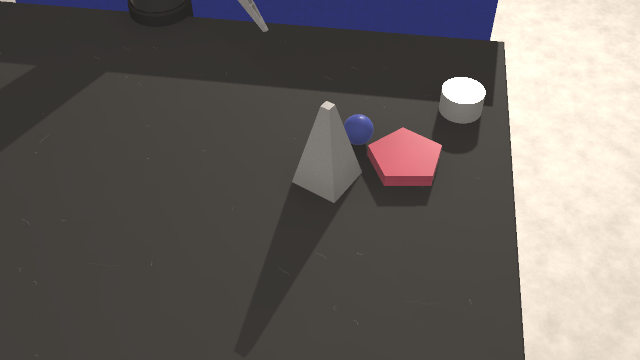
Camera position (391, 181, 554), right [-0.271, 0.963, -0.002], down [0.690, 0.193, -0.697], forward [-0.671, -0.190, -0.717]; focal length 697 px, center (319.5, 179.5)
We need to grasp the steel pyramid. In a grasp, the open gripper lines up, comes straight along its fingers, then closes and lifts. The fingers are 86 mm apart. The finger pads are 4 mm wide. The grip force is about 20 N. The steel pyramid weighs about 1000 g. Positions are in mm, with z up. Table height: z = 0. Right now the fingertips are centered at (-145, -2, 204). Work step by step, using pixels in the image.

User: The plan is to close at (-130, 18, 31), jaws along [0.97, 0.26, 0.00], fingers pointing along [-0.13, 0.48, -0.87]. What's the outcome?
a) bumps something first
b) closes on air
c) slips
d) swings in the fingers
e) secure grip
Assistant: Open fingertips: (305, 184) and (307, 129)
Their height above the table: 31 mm
Way in: clear.
The fingers overlap it by 11 mm from their tips.
They meet a corner or a slope.
That's too steep for friction to hold.
Answer: c
